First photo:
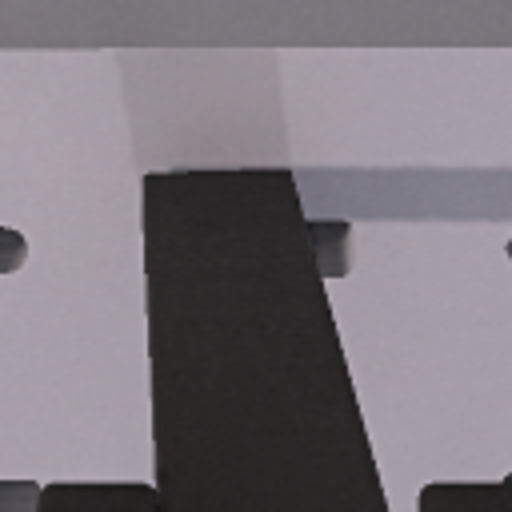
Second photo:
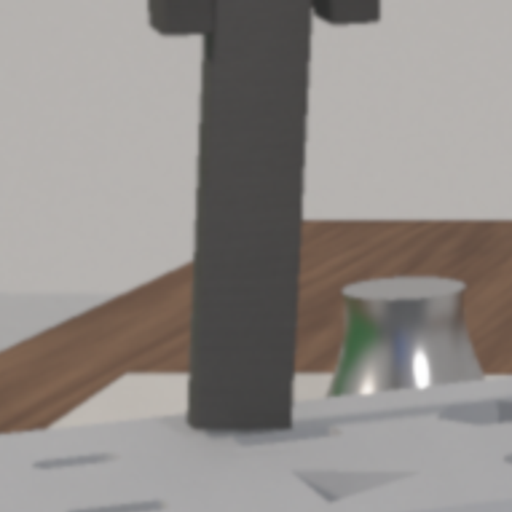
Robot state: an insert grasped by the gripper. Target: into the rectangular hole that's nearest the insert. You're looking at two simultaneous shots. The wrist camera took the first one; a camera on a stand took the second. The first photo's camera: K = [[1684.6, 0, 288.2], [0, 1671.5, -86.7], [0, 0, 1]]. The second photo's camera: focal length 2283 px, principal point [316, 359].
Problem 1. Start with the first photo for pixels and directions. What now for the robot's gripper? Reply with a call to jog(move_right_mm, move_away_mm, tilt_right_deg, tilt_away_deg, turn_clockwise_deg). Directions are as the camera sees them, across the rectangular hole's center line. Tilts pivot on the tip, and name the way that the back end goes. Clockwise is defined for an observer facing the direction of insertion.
jog(7.2, 6.7, -6, 0, 0)
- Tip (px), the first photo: [217, 196]
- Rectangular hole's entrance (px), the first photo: [276, 249]
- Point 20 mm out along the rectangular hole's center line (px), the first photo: [274, 327]
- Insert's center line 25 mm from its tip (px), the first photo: [232, 290]
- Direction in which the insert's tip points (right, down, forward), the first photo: [-0.10, -0.22, 0.97]
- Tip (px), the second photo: [239, 425]
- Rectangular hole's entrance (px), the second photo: [288, 436]
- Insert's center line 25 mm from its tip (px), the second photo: [245, 282]
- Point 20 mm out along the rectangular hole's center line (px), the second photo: [282, 321]
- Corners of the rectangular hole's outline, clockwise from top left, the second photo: [231, 437], [333, 425], [345, 434], [242, 446]
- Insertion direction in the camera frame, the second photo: [0.05, 0.98, 0.20]
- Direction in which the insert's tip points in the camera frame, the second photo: [-0.05, 0.98, 0.17]
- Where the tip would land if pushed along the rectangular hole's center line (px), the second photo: [239, 431]
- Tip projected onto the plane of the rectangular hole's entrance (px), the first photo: [218, 193]
